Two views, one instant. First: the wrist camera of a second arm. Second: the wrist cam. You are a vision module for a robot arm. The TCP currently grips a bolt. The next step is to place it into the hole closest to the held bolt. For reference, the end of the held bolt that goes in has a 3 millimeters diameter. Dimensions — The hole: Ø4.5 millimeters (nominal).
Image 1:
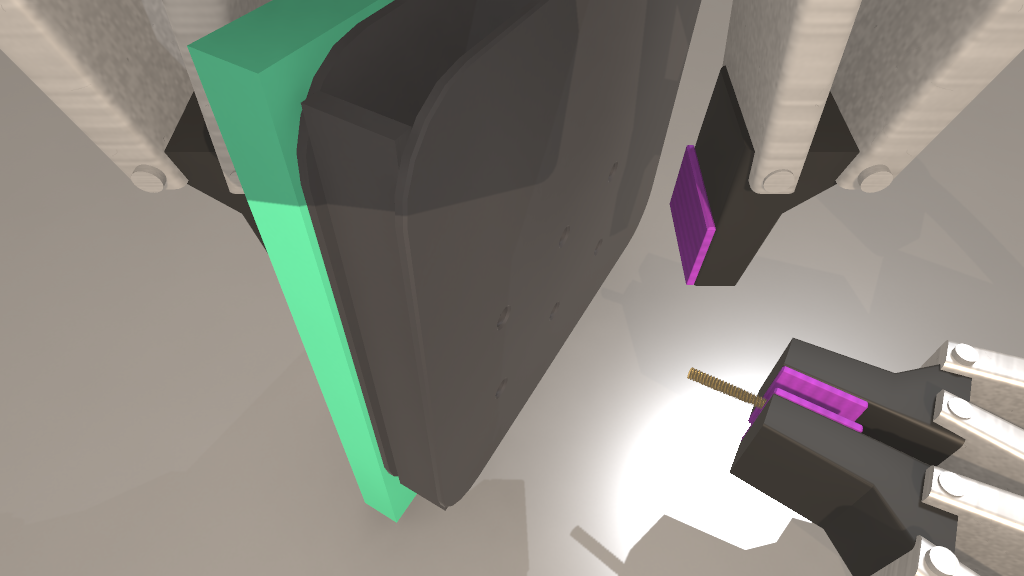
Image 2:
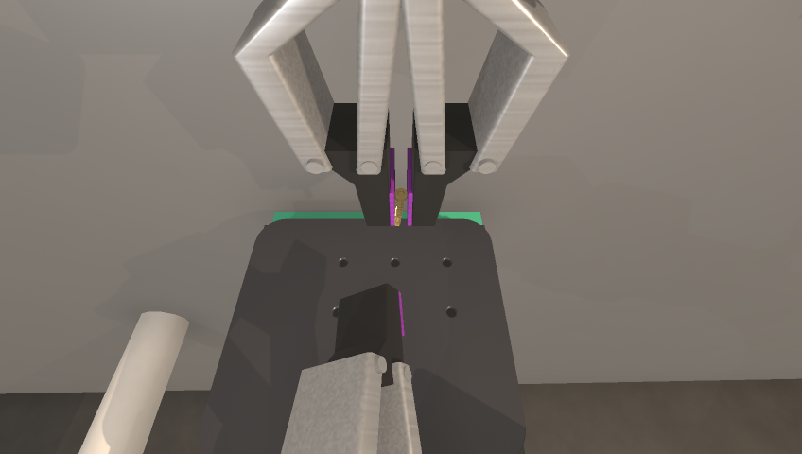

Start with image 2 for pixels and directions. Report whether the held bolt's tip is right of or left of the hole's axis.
right

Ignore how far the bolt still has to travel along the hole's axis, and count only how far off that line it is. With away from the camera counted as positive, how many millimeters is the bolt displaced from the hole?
-1.9 mm

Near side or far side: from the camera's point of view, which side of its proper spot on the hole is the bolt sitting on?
Near side

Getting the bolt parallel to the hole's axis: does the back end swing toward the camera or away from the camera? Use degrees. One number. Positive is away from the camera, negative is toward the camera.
9

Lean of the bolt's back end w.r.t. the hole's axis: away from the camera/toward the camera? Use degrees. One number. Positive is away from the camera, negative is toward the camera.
-9

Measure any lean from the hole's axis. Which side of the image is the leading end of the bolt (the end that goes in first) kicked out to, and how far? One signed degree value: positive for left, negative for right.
4°

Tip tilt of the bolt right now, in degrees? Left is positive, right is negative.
+4°
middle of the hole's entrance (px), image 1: (554,310)
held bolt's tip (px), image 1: (689,372)
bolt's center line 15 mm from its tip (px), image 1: (754,400)
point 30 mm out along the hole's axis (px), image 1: (667,362)
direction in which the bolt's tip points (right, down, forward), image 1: [-0.82, -0.34, 0.46]
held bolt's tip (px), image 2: (396,223)
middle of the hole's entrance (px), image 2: (395,262)
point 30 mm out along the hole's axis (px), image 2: (394,227)
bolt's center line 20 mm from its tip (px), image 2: (400,197)
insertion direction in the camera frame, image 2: [0.00, 0.59, 0.81]
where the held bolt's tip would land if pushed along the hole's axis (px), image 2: (397,265)
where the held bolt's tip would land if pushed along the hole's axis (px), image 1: (552,309)
